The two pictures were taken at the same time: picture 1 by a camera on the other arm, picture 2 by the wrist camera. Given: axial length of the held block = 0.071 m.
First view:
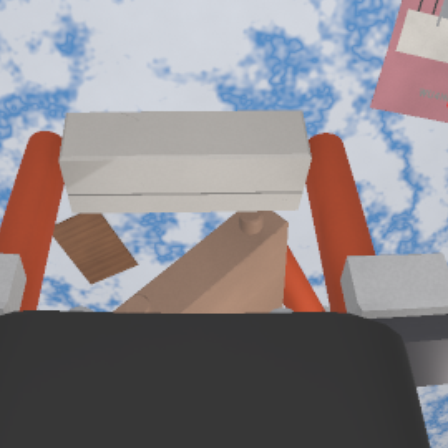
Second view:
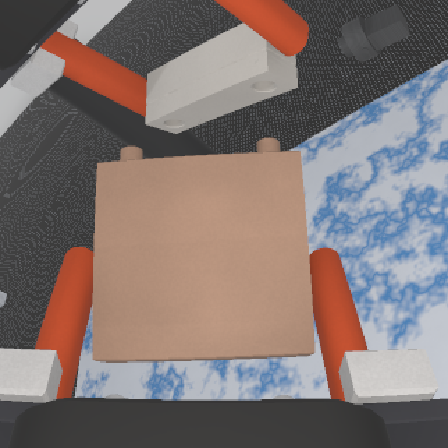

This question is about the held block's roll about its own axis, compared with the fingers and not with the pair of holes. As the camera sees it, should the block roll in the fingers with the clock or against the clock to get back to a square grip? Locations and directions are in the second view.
with the clock
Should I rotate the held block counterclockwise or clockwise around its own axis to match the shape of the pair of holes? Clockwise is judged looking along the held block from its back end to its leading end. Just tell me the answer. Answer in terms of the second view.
counterclockwise
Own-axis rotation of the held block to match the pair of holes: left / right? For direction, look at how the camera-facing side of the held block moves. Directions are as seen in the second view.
left
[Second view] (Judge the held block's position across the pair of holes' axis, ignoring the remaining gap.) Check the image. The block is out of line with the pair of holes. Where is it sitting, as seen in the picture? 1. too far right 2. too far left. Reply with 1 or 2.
2
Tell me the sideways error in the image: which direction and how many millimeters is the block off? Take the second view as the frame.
Left, 5.9 mm
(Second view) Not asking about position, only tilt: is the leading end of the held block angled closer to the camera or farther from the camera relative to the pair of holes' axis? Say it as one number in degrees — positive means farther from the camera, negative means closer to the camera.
7
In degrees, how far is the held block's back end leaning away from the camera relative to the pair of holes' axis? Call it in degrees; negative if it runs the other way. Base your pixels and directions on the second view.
-7
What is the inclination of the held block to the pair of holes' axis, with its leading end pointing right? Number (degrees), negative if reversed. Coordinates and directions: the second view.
-1
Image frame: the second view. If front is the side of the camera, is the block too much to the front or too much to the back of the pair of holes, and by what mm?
Too much to the front, 10.4 mm.
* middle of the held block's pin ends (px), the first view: (196, 257)
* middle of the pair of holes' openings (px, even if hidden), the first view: (184, 188)
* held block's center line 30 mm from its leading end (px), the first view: (203, 304)
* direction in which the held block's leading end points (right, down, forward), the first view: [-0.06, -0.67, -0.74]
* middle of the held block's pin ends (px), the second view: (198, 145)
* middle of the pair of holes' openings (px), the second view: (215, 106)
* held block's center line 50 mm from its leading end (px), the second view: (202, 290)
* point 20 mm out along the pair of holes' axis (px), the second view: (215, 156)
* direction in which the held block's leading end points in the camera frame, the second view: [-0.03, -0.98, 0.20]
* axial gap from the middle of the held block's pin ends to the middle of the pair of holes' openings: 19.3 mm
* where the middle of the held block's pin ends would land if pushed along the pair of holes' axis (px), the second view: (199, 94)
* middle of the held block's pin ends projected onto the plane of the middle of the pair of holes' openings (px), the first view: (197, 222)
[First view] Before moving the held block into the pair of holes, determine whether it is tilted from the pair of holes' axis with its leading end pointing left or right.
left
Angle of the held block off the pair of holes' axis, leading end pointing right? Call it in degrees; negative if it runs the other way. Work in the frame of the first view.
-6
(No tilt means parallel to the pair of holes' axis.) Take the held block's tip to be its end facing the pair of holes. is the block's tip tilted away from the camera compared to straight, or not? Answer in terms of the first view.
yes
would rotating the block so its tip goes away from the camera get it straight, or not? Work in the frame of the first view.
no
